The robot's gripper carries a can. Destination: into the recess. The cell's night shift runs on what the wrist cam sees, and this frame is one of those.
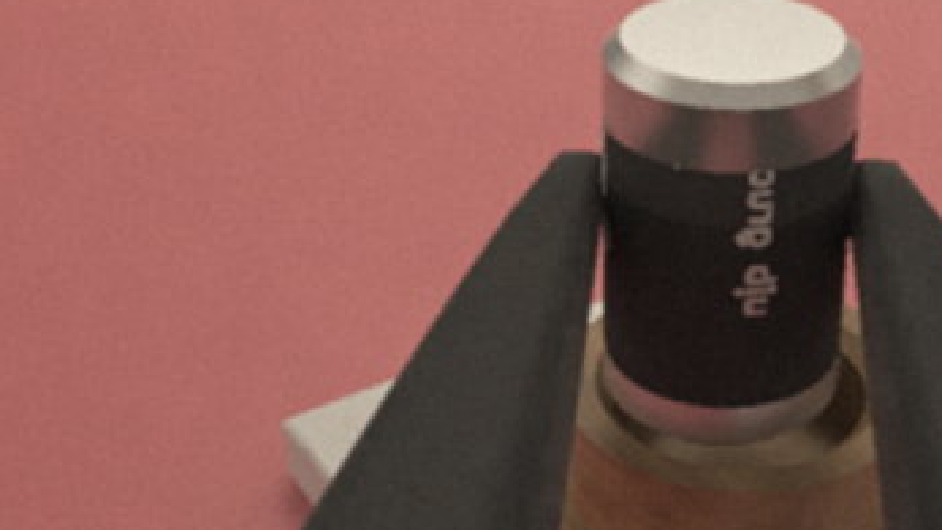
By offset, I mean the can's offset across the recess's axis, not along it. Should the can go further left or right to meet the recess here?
right
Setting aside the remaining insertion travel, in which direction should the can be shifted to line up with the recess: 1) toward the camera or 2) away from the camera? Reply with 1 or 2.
2
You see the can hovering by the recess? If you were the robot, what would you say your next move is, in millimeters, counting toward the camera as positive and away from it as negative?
-1.9 mm
